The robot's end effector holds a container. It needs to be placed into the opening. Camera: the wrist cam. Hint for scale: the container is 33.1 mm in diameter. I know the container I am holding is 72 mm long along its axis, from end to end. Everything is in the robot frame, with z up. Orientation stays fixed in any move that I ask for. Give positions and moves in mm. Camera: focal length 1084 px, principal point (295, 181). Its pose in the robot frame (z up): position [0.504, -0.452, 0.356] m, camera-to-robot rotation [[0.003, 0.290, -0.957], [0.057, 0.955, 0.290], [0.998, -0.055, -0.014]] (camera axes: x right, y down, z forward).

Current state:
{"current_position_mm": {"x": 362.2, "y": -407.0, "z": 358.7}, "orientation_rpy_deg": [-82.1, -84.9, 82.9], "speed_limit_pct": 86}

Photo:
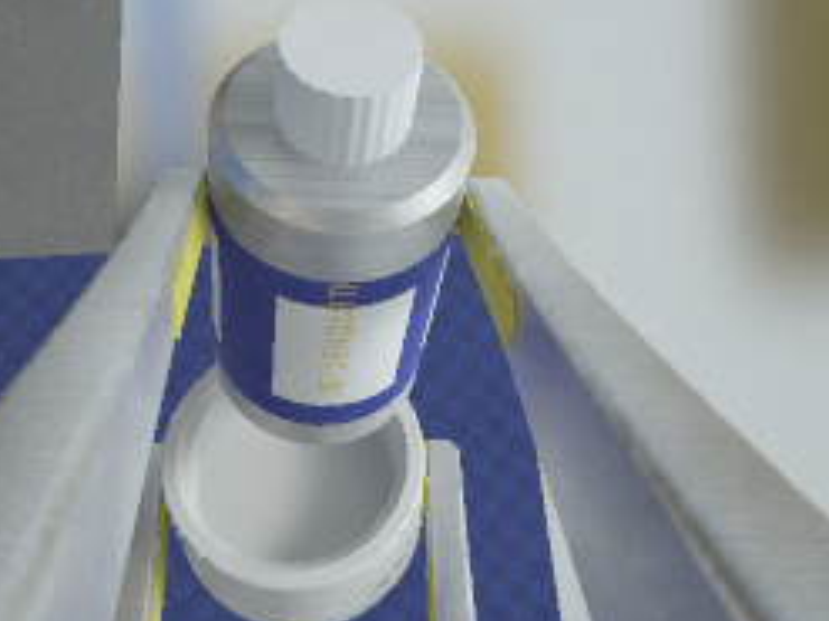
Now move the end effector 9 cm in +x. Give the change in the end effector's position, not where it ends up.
{"x": 90.0, "y": 0.0, "z": 0.0}
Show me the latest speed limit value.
86%
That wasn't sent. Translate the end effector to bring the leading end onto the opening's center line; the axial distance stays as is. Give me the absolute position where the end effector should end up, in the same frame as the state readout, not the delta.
{"x": 369.2, "y": -401.9, "z": 353.0}
